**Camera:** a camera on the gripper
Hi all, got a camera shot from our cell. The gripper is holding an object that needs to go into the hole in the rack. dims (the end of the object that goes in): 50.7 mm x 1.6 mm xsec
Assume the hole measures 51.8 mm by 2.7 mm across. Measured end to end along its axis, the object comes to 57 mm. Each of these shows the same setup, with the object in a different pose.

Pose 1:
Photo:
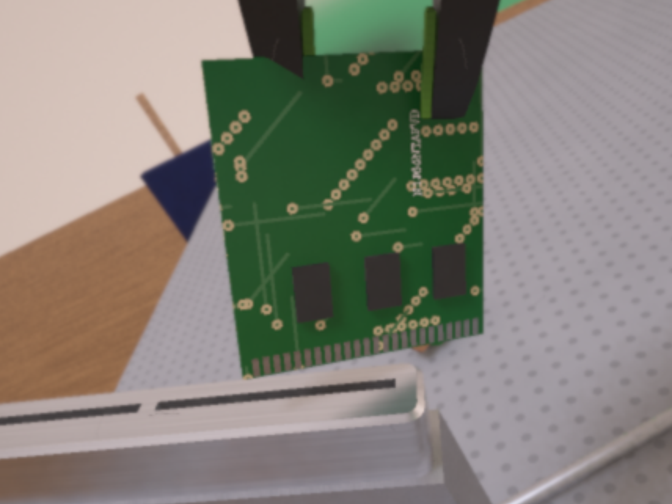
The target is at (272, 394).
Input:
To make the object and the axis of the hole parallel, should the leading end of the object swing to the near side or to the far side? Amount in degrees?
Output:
14 deg to the far side
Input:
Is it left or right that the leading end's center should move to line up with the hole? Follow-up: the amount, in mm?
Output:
21 mm left
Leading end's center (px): (369, 354)
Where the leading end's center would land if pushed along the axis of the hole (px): (374, 379)

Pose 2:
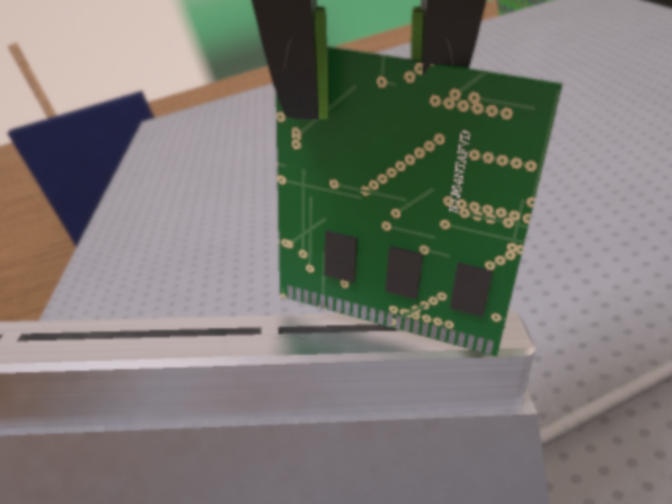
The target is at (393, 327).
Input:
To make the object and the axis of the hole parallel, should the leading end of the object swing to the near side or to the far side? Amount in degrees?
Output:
1 deg to the near side
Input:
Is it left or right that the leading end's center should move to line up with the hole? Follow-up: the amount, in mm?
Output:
2 mm right
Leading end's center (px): (384, 323)
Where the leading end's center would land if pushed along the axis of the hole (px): (383, 333)

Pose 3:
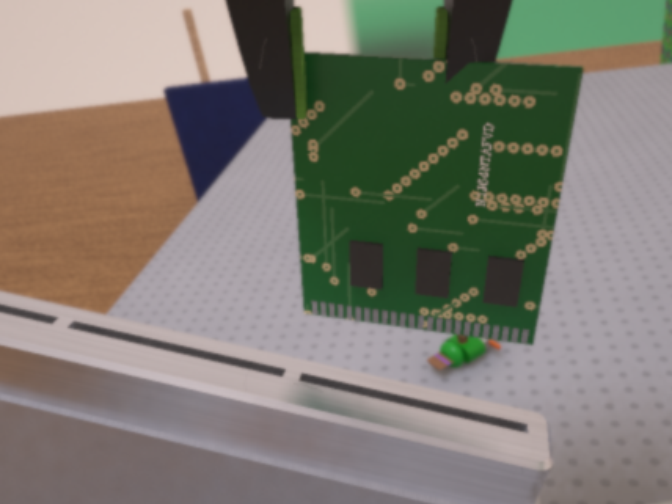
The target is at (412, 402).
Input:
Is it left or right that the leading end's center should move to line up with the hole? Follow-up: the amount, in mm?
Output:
3 mm right
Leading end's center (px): (414, 327)
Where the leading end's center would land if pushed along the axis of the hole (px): (403, 377)

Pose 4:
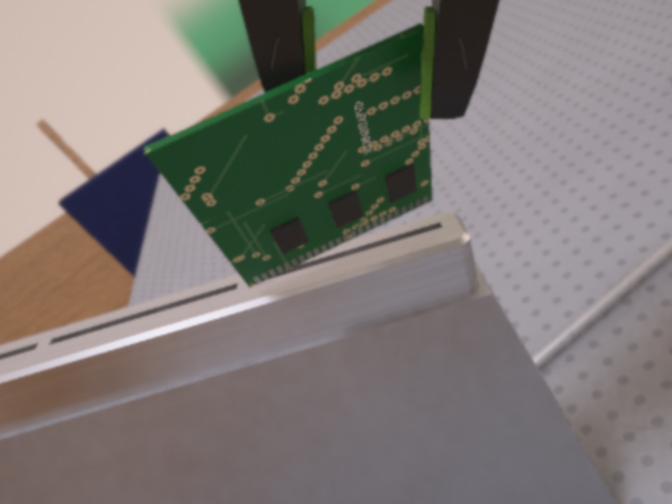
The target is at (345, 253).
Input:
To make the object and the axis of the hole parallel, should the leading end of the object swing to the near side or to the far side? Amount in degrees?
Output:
31 deg to the near side
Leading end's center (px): (341, 241)
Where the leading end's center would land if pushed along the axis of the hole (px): (347, 259)

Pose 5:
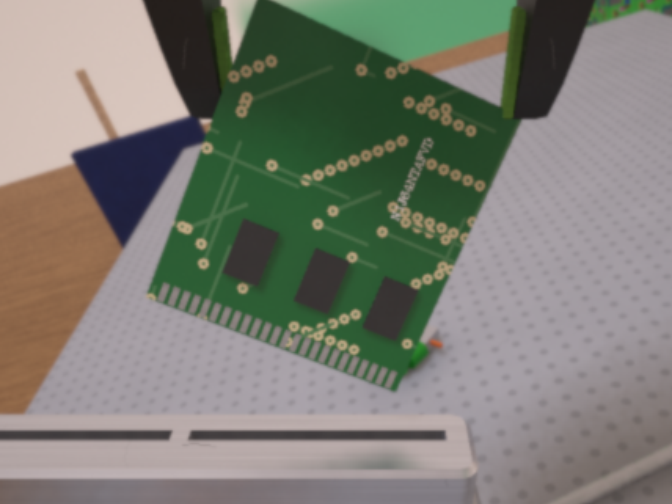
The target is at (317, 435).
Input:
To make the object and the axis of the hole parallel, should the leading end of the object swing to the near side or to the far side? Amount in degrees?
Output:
17 deg to the far side
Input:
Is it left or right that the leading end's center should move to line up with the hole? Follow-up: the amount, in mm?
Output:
7 mm right
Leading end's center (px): (274, 345)
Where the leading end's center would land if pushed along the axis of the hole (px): (282, 418)

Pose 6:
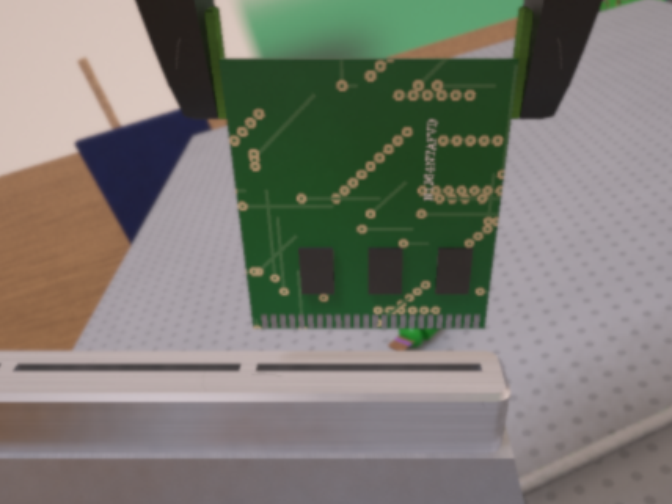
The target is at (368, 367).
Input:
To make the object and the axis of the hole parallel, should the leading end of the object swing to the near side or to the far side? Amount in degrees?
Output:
0 deg
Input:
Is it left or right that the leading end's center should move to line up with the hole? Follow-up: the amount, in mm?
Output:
0 mm
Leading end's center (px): (368, 327)
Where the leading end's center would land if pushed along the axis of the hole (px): (368, 367)

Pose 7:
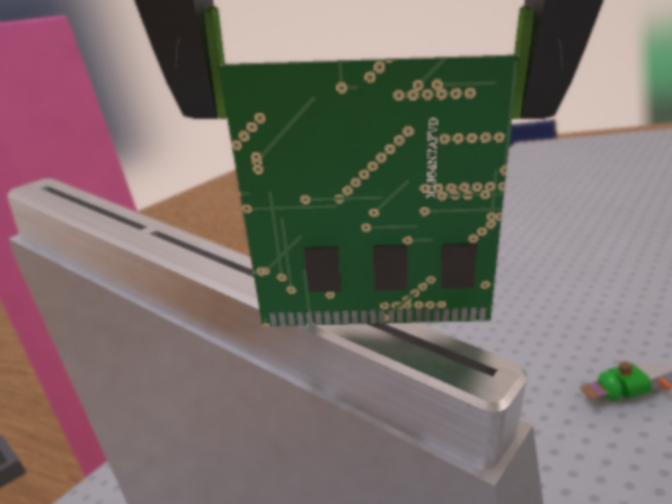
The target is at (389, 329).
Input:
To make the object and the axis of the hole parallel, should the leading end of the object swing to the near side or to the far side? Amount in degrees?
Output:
4 deg to the near side
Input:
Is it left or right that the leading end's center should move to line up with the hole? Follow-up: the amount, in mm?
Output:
3 mm right
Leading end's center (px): (376, 322)
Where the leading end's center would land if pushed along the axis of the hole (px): (375, 329)
